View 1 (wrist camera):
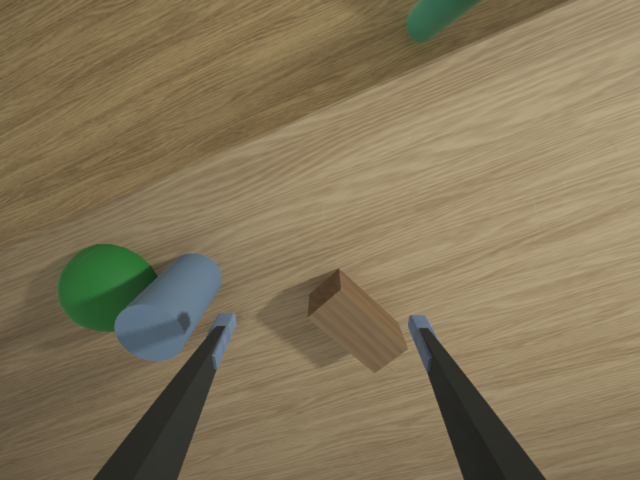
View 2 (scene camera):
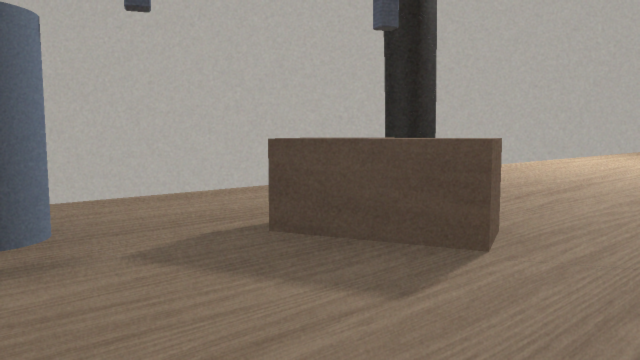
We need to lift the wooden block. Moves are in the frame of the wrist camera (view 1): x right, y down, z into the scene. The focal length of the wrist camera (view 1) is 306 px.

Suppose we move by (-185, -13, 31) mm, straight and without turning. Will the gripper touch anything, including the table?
Yes
